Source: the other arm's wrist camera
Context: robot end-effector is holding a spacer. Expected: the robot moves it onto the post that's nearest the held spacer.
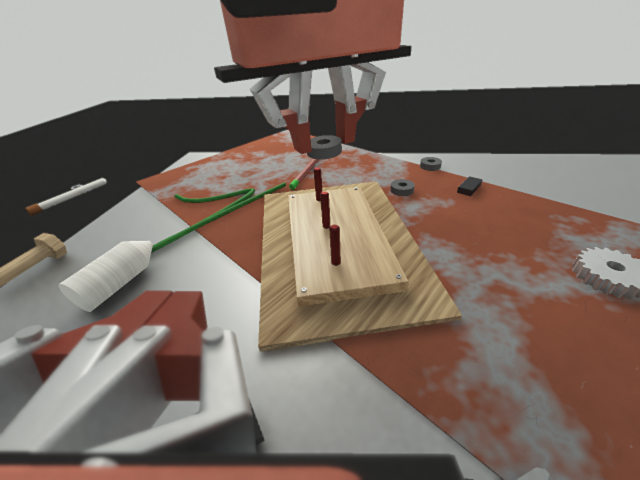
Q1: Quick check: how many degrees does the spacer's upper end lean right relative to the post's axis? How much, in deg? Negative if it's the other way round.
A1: -2
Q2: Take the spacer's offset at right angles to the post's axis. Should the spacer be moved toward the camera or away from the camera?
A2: away from the camera
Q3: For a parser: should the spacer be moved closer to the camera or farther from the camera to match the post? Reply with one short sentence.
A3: It should be moved farther from the camera.
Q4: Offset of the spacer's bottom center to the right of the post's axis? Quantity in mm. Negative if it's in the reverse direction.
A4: 2.0
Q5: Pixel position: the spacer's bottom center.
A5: (324, 152)
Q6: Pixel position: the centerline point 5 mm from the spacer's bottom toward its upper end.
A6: (323, 145)
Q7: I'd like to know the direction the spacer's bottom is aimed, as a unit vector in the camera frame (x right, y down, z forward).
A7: [0.10, 0.77, 0.63]
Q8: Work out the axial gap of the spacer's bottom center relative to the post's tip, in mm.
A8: 35.7 mm
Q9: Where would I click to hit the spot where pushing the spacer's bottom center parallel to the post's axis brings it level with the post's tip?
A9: (327, 195)
